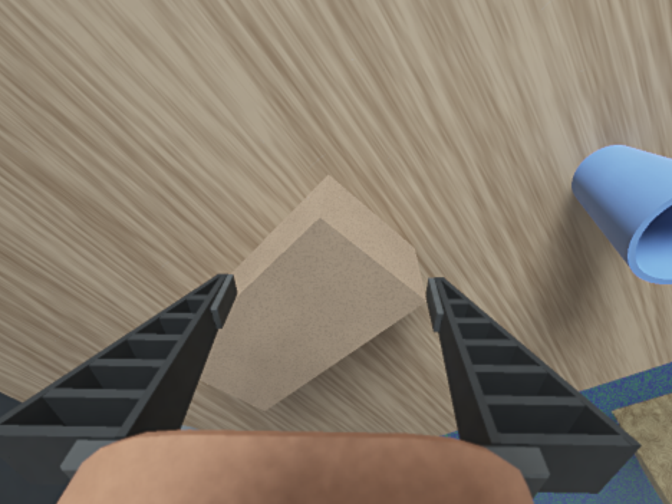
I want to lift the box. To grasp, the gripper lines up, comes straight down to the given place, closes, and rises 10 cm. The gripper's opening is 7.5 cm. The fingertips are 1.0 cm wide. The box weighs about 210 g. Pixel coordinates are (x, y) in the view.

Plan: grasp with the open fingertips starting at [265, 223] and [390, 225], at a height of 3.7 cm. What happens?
It slips out as the fingers close.
